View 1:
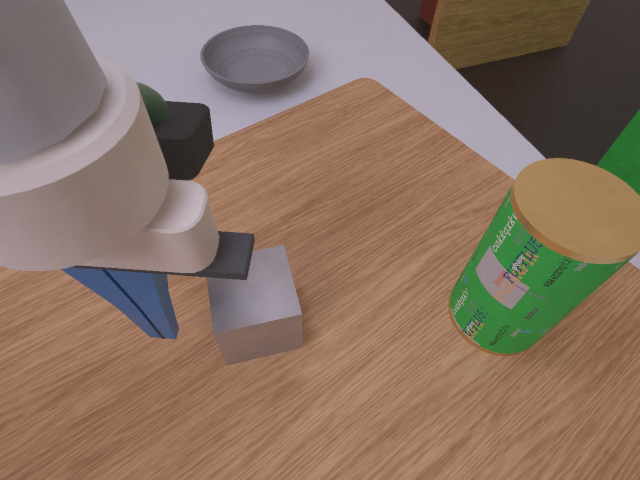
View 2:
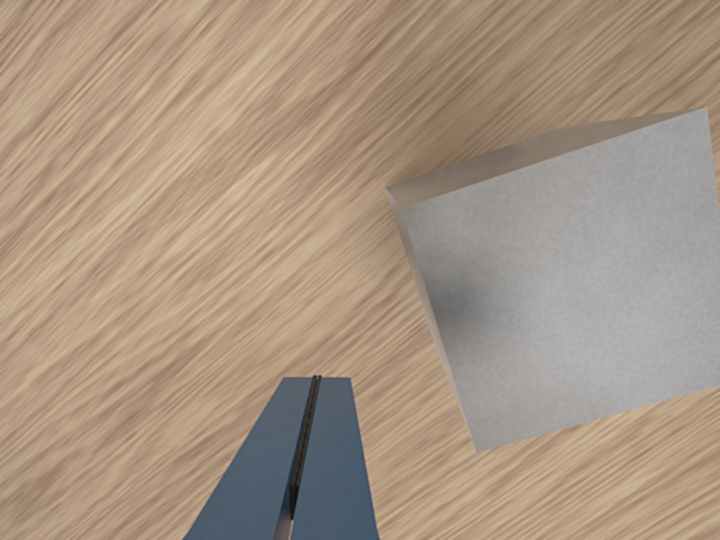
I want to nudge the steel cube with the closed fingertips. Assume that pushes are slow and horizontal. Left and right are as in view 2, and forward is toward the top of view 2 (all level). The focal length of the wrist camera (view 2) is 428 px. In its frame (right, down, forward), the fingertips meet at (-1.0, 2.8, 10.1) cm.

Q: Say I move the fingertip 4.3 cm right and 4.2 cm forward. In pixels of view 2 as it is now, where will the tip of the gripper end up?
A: (518, 208)

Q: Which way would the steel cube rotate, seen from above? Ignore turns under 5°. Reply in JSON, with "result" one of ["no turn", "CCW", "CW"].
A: {"result": "CW"}
